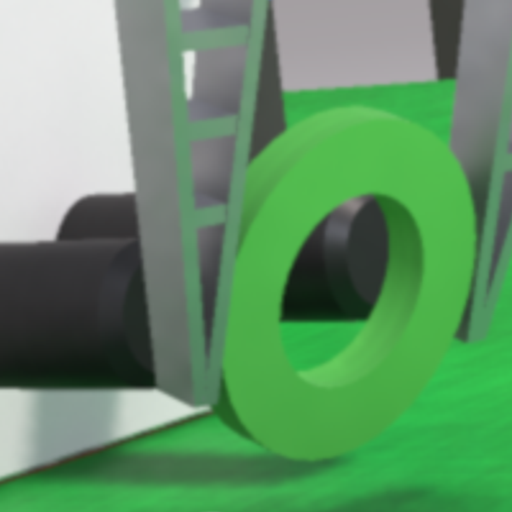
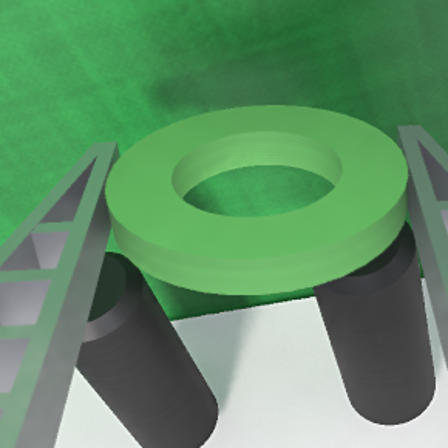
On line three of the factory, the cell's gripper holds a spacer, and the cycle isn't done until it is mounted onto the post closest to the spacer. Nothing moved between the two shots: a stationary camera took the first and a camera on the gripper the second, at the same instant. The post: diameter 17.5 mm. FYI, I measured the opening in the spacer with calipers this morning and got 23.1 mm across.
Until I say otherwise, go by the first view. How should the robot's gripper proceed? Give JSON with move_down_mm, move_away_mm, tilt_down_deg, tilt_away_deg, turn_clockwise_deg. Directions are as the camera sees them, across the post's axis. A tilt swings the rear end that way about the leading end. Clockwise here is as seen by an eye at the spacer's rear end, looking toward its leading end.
{"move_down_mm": 4.1, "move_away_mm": -11.4, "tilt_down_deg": -18, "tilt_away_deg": 7, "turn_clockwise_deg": 0}
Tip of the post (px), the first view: (161, 314)
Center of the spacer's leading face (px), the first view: (318, 276)
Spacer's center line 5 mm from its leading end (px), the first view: (349, 289)
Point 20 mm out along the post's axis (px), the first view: (300, 312)
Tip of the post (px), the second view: (357, 240)
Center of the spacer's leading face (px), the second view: (260, 205)
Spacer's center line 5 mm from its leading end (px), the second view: (257, 174)
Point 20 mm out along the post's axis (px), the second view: (336, 149)
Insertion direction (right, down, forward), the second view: [0.19, 0.60, 0.78]
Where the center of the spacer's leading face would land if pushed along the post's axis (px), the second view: (281, 264)
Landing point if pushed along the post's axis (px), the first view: (222, 278)

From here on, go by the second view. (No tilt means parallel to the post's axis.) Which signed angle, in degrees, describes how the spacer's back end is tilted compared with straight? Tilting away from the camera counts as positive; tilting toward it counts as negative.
+15°
